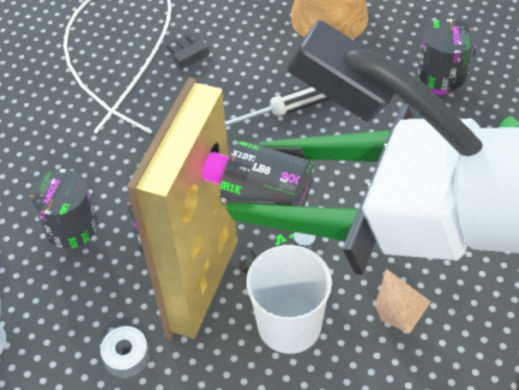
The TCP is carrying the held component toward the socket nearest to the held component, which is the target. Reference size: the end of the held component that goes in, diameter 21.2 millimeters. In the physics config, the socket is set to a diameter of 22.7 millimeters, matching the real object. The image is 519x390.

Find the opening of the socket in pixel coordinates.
[213, 158]
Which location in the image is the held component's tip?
[208, 166]
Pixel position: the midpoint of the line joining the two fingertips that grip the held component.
[245, 180]
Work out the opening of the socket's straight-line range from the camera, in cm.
59.5 cm
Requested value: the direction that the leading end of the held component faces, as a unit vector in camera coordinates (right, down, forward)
[-0.92, -0.27, 0.30]
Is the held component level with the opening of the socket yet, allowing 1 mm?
Yes
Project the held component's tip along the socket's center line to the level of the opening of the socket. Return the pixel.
[208, 165]
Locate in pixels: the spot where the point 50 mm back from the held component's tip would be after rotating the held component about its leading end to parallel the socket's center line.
[275, 183]
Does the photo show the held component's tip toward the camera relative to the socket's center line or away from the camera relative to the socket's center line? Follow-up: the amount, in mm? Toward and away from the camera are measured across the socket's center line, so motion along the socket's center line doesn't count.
Hard to tell from this view: somewhere between 12.0 mm toward and 0.0 mm. I'd look again from closer, or from another side.
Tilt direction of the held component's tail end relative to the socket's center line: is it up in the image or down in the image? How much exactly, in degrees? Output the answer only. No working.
Down, 2°
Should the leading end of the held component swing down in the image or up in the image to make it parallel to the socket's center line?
Down
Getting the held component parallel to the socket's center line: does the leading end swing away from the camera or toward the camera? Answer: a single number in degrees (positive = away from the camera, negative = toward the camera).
-2
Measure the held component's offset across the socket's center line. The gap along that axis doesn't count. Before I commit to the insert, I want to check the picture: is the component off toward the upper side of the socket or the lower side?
It's off toward the lower side in the picture.
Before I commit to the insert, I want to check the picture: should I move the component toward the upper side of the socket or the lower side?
Move it toward the upper side in the picture.
